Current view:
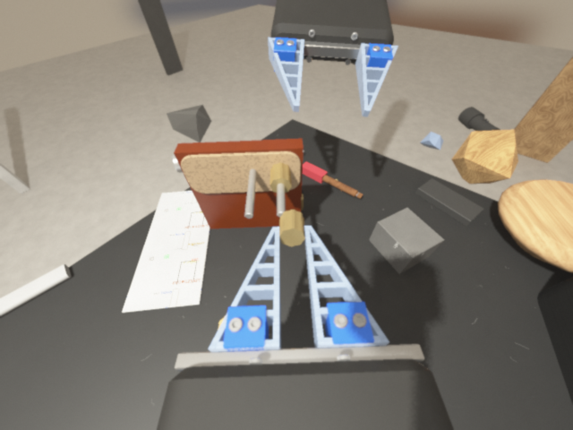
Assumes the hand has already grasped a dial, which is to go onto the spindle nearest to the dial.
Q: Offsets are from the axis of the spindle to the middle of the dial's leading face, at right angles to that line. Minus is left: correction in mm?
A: -7 mm
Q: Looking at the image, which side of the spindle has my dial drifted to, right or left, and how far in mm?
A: Right, 7 mm
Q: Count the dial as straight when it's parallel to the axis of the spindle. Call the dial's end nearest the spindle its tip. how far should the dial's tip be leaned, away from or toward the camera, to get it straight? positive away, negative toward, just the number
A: -10.3°
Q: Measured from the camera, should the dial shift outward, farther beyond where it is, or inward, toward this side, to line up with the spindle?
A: Inward
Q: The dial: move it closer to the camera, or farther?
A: Closer
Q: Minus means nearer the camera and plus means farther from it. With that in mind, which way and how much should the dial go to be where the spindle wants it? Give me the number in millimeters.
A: -2 mm
